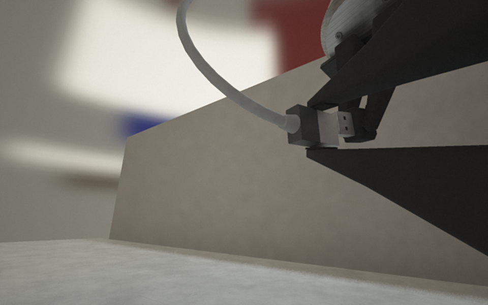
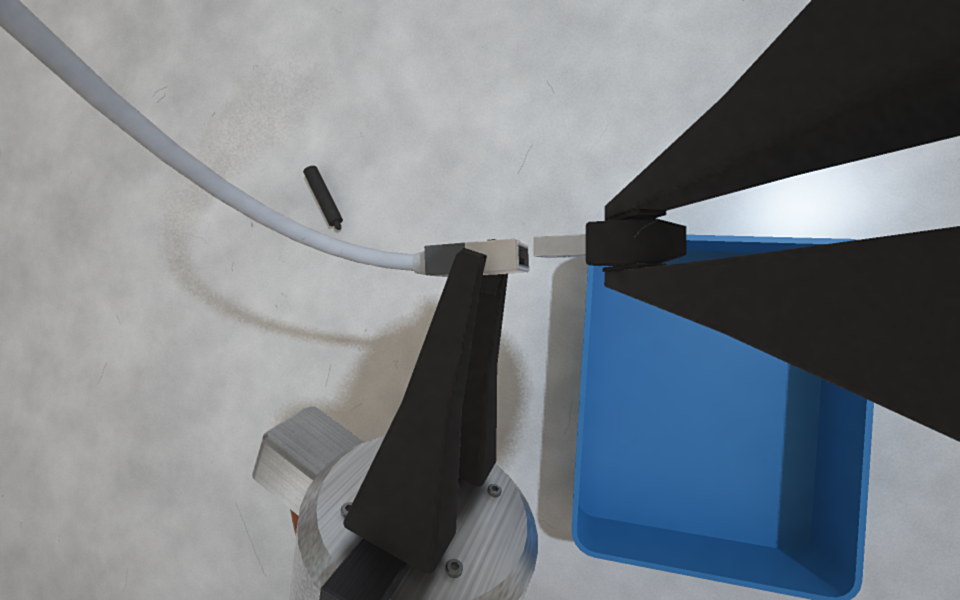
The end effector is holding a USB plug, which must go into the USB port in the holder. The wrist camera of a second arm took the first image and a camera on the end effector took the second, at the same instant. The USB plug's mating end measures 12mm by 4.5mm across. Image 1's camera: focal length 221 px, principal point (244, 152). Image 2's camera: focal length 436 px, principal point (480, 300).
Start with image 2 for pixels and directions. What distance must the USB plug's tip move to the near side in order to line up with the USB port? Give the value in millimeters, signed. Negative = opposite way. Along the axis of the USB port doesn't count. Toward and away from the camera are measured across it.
-5.5

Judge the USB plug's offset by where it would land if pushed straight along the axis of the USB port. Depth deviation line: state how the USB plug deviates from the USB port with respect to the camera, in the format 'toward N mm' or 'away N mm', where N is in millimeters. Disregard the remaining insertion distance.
toward 5.5 mm

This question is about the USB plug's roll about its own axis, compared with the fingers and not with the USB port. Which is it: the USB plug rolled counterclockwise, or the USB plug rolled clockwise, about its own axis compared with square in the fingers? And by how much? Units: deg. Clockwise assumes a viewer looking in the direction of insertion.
Counterclockwise, 3 degrees

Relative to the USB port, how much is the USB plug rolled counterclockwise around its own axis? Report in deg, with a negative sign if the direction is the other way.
2

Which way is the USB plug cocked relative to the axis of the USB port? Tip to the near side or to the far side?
Far side

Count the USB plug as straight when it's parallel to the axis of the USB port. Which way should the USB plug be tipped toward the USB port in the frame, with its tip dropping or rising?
dropping

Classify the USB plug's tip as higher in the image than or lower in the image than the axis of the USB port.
Higher

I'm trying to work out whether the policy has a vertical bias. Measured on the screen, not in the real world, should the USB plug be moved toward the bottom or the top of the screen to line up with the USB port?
Bottom

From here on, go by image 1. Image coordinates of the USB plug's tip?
(334, 123)

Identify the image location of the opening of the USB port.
(330, 132)

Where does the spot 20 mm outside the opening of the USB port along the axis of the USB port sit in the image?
(355, 138)

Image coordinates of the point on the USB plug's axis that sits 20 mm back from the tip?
(358, 125)

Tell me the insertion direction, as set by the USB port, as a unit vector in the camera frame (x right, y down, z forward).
[-0.85, -0.10, -0.52]

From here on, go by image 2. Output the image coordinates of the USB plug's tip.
(540, 247)

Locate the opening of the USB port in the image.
(523, 256)

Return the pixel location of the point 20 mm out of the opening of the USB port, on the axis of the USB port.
(605, 250)

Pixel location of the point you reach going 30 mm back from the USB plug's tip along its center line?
(678, 242)

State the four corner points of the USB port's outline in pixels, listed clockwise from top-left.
(518, 244), (527, 249), (528, 266), (518, 264)

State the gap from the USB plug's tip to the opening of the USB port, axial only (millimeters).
5.3 mm

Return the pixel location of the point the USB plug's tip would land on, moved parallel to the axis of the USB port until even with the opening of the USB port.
(518, 249)

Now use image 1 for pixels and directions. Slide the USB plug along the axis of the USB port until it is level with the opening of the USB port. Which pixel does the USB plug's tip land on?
(327, 122)
